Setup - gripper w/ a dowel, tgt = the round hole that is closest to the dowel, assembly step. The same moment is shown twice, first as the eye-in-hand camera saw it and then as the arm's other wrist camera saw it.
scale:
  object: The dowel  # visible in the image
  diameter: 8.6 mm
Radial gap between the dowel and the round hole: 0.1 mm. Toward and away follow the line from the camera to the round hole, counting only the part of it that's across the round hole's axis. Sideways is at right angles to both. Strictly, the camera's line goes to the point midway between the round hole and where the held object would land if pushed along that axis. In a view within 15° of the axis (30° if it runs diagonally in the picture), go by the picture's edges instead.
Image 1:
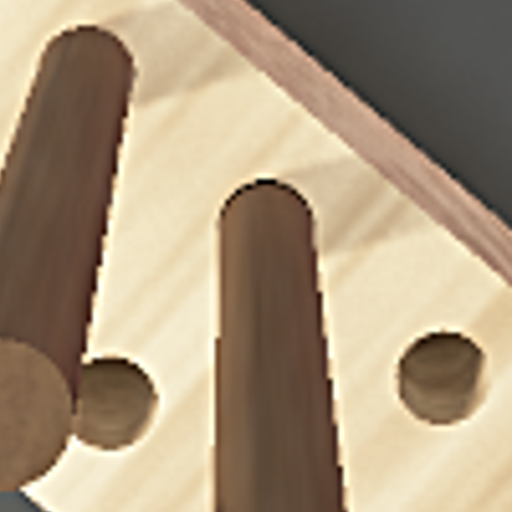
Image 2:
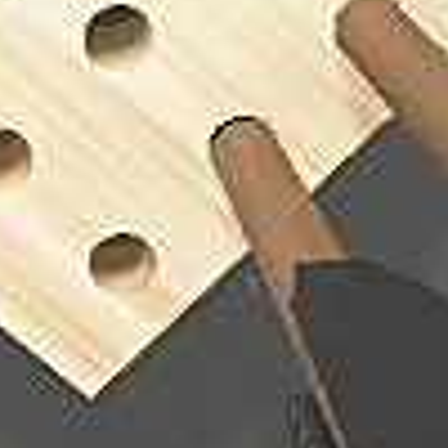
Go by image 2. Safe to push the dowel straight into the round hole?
Yes. It's lined up and straight, so guide it straight in.
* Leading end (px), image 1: [266, 231]
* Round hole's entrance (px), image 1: [266, 227]
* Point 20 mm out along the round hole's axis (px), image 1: [272, 331]
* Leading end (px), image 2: [245, 152]
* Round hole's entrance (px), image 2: [242, 148]
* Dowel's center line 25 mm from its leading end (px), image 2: [291, 241]
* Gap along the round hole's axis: 1.2 mm
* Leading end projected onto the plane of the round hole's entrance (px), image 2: [243, 148]
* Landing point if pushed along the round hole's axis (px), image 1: [265, 225]
